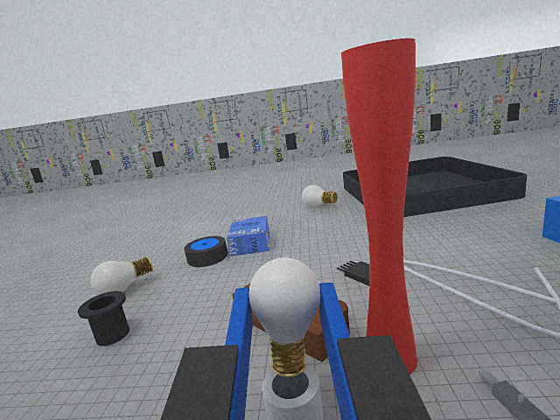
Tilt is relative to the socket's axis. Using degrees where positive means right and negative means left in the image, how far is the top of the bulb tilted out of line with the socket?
5°
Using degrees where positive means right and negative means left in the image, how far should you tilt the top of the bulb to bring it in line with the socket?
-5°
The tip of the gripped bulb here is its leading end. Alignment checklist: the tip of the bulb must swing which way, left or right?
right
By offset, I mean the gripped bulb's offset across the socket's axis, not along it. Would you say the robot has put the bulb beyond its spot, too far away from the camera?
Yes
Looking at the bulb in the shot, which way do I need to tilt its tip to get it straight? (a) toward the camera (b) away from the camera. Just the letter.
b
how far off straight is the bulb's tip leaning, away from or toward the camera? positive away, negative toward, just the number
-9°
